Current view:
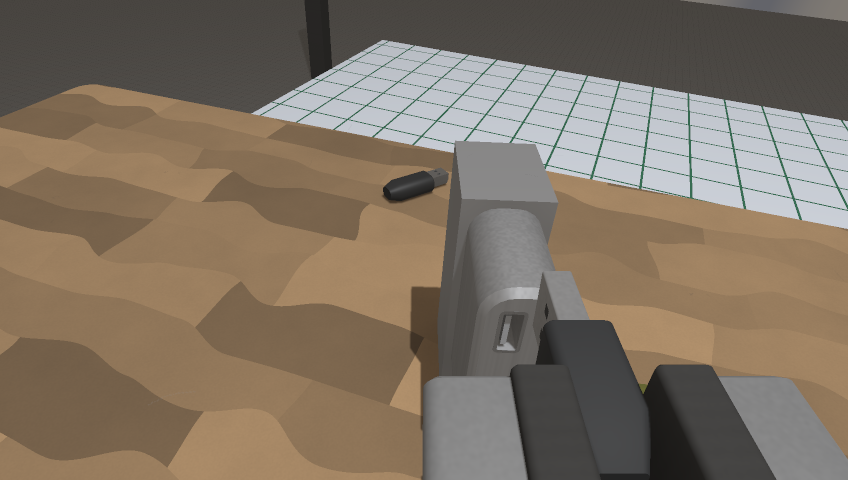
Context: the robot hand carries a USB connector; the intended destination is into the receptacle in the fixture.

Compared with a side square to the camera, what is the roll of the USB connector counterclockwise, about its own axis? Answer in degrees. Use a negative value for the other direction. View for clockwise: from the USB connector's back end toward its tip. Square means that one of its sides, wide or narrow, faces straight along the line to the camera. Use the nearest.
-21
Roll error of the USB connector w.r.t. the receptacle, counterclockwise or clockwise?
counterclockwise
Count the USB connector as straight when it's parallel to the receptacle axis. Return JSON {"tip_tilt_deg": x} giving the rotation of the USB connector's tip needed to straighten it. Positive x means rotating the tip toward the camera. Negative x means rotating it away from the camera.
{"tip_tilt_deg": 2}
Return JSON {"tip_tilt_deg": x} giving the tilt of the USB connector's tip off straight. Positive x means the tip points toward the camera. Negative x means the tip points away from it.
{"tip_tilt_deg": -2}
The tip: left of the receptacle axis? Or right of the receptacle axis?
right
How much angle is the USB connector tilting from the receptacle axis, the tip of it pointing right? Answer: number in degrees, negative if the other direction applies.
-1
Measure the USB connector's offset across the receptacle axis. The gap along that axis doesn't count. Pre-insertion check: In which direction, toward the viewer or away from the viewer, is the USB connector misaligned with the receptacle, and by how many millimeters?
Toward the viewer, 29.5 mm
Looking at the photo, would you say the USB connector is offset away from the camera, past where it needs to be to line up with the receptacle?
No
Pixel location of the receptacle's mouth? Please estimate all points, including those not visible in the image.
(510, 332)
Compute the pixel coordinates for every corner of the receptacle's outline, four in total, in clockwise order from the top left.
(503, 314), (524, 314), (515, 350), (496, 349)
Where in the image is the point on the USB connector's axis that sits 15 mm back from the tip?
(573, 372)
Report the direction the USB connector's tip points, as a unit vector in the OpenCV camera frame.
[0.00, -0.59, 0.81]
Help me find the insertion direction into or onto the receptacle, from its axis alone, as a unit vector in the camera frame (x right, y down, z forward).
[0.00, -0.62, 0.79]
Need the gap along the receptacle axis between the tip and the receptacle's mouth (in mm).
20.5
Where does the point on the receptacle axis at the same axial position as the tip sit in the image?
(524, 410)
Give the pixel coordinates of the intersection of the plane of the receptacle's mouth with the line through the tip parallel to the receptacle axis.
(529, 225)
